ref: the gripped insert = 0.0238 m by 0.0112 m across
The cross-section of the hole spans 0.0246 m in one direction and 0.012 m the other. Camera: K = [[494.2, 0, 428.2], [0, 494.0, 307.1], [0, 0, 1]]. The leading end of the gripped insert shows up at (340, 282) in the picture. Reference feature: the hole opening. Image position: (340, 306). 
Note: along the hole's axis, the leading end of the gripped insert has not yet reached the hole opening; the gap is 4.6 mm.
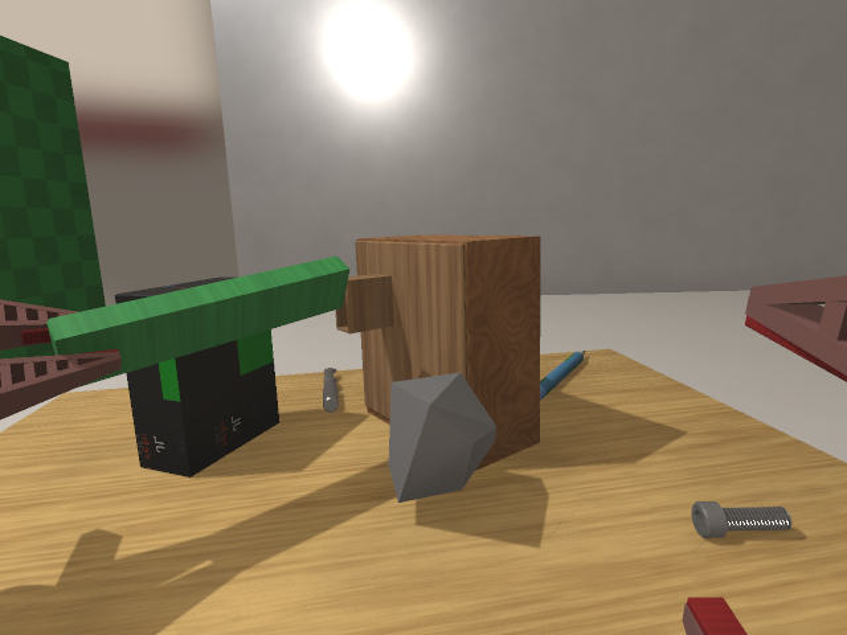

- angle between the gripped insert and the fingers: 10 degrees
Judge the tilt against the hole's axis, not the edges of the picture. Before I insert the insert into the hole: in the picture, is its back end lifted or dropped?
Dropped
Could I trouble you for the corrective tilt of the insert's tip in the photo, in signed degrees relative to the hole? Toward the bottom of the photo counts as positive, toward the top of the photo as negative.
+7°
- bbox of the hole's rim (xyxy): [334, 281, 347, 331]
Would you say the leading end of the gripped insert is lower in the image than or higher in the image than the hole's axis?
higher
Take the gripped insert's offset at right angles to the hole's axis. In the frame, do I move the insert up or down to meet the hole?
down
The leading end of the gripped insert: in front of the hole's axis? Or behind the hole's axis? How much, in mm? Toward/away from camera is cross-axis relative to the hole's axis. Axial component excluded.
13.0 mm in front
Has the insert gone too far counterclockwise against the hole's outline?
No
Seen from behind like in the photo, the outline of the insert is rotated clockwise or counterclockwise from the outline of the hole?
clockwise
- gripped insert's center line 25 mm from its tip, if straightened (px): (291, 287)
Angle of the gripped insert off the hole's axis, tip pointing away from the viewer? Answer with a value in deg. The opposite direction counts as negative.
+5
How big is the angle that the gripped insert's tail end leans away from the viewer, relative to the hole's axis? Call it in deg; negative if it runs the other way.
-5
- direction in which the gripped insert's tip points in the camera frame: [0.72, -0.25, 0.65]
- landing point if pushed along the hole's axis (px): (349, 281)
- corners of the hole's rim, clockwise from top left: (334, 281), (344, 283), (347, 331), (337, 327)
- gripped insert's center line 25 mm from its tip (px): (294, 293)
